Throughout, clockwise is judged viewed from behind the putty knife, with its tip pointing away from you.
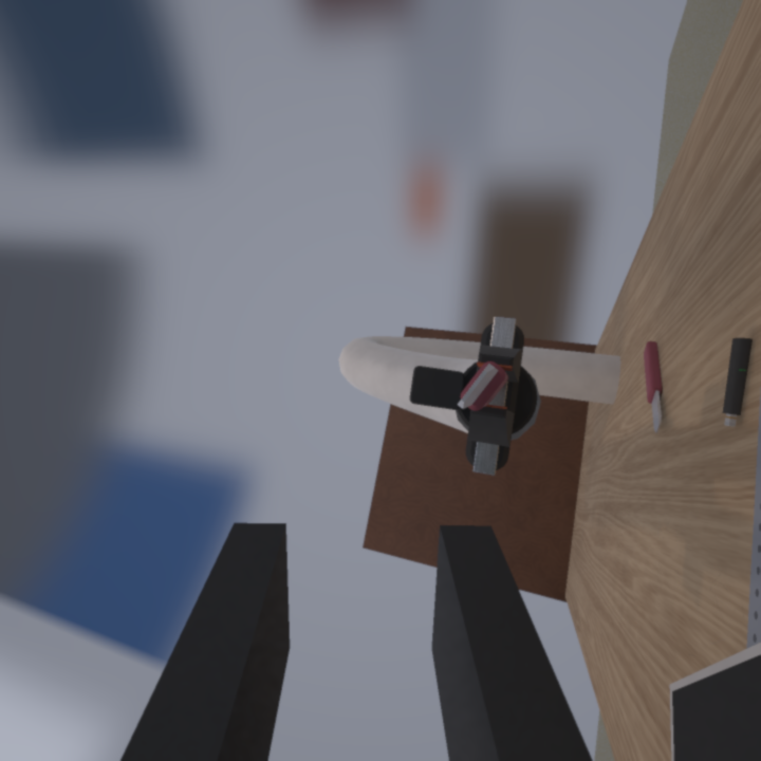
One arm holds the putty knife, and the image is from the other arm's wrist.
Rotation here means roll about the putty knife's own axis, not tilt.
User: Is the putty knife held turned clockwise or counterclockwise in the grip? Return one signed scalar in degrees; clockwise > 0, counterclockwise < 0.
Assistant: -30
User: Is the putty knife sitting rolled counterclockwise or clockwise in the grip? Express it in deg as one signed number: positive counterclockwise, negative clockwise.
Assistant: 30
